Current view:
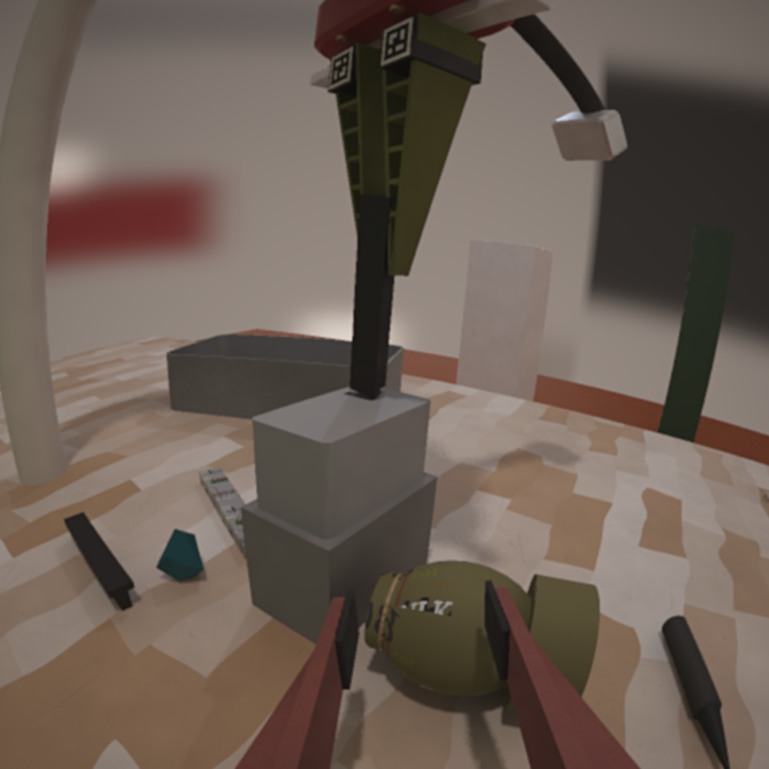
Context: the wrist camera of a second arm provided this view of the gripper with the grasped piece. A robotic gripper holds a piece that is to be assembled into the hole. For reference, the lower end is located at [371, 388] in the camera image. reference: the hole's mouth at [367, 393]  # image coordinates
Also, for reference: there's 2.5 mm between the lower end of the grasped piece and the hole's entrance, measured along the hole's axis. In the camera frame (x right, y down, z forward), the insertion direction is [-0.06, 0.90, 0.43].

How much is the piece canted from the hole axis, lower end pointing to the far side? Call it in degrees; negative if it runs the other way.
10
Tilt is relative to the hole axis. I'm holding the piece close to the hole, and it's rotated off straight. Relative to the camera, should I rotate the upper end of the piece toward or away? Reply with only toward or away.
away
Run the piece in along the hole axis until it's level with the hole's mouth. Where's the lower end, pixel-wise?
[370, 394]
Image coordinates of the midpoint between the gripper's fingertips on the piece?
[384, 274]
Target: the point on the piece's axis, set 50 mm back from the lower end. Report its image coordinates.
[379, 270]
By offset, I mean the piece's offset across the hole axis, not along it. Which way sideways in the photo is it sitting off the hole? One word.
right
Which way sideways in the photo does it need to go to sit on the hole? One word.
left
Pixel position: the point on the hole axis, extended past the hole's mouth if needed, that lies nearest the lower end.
[367, 388]
